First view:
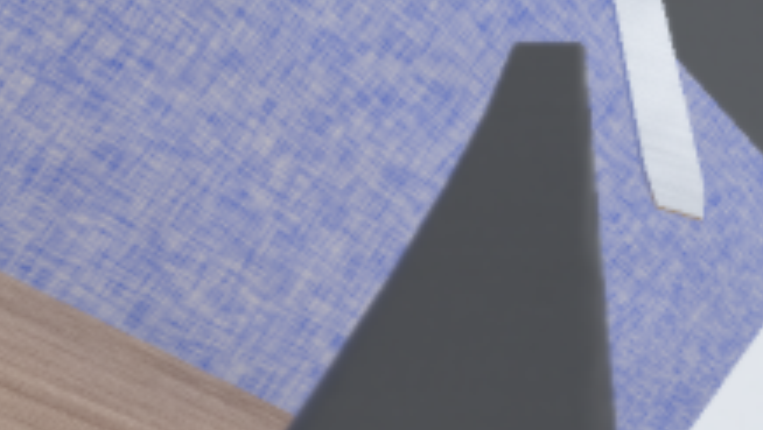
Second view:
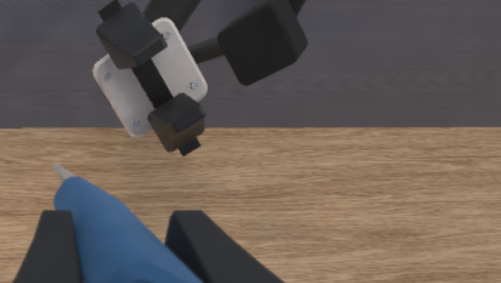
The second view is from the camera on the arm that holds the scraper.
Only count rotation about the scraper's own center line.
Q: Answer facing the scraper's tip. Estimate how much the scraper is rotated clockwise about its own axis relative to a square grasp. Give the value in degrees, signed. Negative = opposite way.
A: -30

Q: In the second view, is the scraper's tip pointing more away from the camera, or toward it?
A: away

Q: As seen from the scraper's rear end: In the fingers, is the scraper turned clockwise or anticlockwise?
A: clockwise
